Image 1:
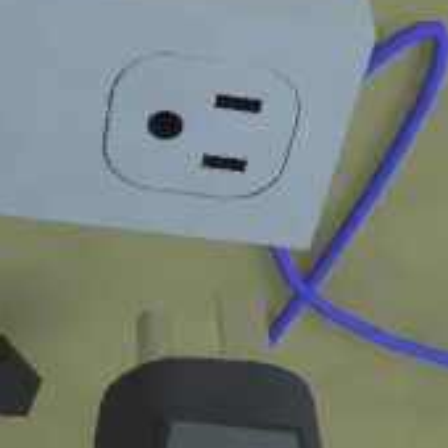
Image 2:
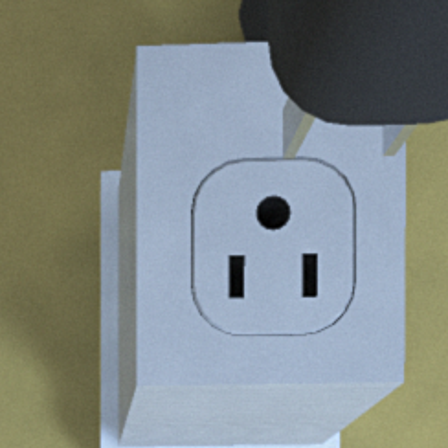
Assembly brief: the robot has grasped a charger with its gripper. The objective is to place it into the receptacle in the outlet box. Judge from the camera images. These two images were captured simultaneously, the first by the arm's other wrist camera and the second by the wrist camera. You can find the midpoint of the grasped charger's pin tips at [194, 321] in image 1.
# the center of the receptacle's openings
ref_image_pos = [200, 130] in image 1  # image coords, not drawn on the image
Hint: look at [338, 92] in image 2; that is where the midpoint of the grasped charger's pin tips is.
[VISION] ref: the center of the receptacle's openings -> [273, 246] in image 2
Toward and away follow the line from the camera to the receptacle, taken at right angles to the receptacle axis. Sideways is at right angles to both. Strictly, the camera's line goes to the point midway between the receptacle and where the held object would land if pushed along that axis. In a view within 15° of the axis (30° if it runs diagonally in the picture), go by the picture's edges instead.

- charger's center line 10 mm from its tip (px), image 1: [199, 376]
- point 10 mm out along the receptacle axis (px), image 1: [201, 168]
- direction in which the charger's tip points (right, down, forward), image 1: [-0.11, -0.67, 0.73]
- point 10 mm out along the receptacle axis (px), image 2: [287, 219]
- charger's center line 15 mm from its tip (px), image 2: [380, 15]
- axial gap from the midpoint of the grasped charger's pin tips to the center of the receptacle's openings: 42 mm
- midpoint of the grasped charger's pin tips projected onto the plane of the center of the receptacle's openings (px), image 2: [263, 240]
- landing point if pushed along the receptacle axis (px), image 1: [192, 137]
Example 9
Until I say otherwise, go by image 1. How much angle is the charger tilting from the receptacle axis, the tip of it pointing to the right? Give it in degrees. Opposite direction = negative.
-3
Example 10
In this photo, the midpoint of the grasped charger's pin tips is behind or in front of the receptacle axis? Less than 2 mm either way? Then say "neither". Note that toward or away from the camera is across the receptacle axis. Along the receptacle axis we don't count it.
neither
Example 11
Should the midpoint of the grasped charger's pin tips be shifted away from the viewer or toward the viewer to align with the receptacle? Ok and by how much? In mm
toward, 1 mm
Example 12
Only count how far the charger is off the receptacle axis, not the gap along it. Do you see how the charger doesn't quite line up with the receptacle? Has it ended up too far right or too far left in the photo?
It's ended up too far left.
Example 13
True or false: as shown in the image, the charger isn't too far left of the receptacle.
False
